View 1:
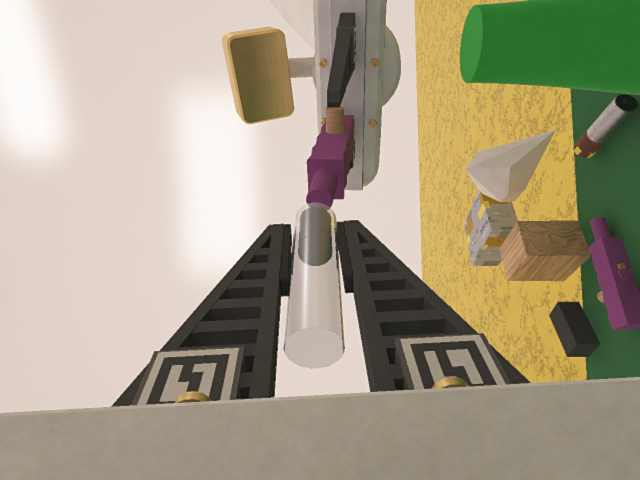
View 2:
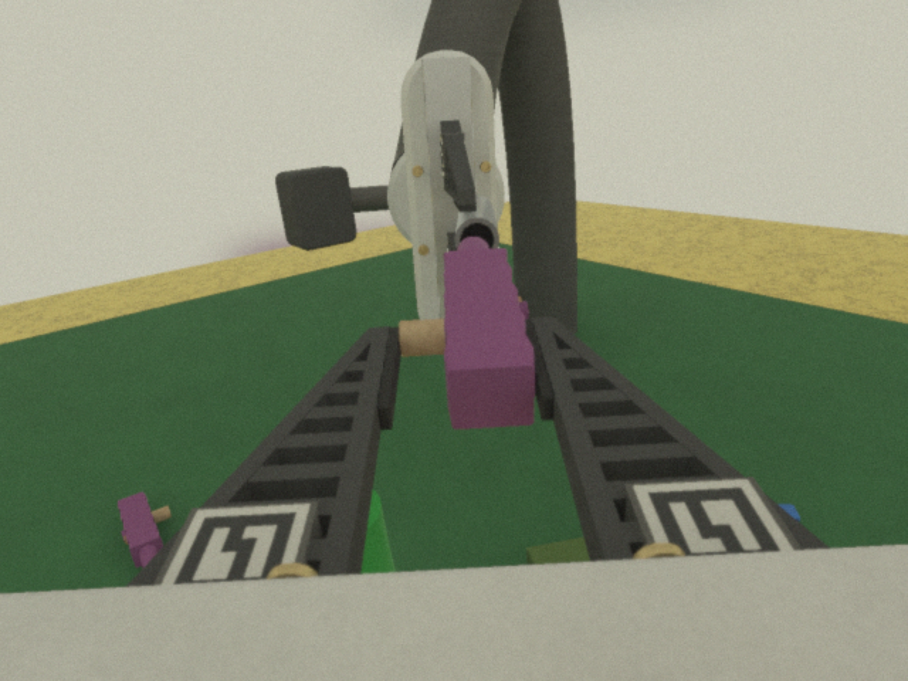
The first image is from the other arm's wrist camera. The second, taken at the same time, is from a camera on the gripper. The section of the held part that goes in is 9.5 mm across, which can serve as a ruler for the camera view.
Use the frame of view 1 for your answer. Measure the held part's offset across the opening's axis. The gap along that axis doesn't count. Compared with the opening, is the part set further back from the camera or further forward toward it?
Further forward
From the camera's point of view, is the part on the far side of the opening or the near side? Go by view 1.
The near side
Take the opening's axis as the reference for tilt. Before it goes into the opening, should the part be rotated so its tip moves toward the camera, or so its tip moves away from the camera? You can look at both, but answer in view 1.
It should be rotated so its tip moves away from the camera.
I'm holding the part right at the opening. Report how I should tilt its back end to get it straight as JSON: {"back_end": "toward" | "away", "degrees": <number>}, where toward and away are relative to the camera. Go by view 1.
{"back_end": "toward", "degrees": 2}
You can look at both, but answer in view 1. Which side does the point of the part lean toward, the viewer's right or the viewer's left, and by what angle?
The viewer's left, 8°
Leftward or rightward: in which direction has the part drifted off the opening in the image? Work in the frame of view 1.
Rightward
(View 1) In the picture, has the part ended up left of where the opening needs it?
No
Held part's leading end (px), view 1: [319, 201]
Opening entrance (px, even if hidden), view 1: [315, 220]
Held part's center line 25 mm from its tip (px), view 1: [328, 171]
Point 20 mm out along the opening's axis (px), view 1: [315, 191]
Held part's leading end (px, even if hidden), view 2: [473, 251]
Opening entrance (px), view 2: [477, 240]
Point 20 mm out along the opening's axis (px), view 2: [477, 254]
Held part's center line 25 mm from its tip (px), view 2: [477, 286]
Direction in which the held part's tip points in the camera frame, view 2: [-0.02, -0.48, 0.88]
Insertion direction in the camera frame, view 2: [0.03, -0.35, 0.93]
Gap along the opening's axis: 10.5 mm
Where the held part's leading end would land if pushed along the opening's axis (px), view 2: [473, 244]
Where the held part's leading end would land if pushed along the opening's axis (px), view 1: [319, 217]
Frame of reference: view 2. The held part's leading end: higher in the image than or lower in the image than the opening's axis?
Lower
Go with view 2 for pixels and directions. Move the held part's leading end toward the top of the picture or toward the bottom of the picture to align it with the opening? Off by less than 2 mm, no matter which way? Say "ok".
ok
